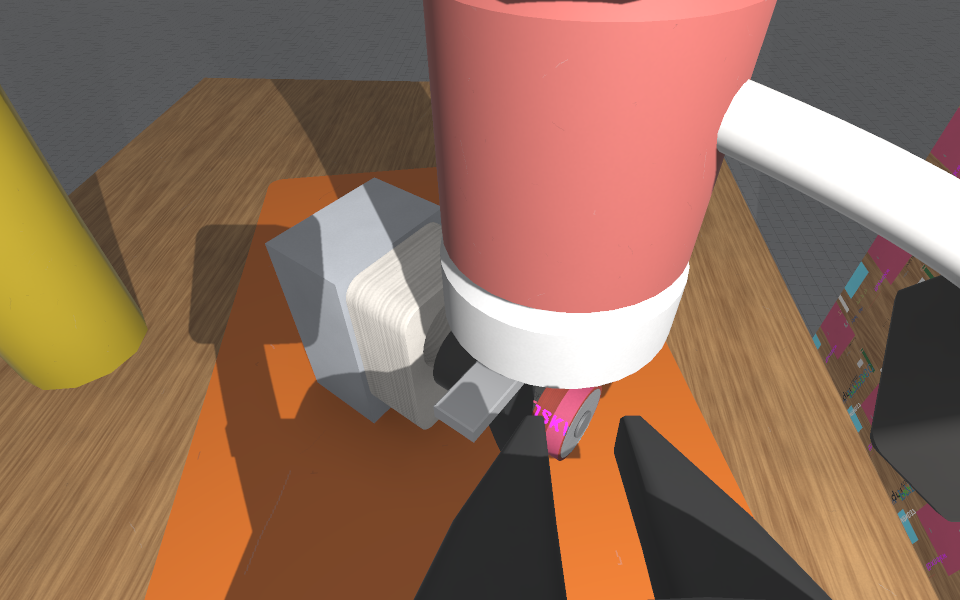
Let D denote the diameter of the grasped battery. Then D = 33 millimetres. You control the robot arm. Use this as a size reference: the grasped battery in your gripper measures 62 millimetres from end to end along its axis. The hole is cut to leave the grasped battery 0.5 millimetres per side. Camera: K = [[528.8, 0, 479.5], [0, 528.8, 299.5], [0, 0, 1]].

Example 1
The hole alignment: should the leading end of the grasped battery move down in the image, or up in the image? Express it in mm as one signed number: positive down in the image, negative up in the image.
-6.2
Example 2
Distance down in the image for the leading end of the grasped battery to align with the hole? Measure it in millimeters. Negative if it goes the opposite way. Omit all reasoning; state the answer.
-6.2
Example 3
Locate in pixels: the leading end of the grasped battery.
[457, 351]
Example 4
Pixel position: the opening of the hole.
[450, 330]
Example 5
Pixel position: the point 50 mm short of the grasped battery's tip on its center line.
[556, 408]
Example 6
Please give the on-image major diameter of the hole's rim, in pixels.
77 px
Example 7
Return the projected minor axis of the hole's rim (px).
36 px
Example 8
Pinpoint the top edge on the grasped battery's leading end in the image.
[476, 318]
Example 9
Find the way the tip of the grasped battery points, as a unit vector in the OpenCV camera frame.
[-0.80, -0.41, 0.44]
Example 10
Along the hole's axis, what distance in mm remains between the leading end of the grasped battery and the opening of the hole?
7.6 mm
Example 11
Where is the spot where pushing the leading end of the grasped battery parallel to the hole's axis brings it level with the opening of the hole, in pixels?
[443, 343]
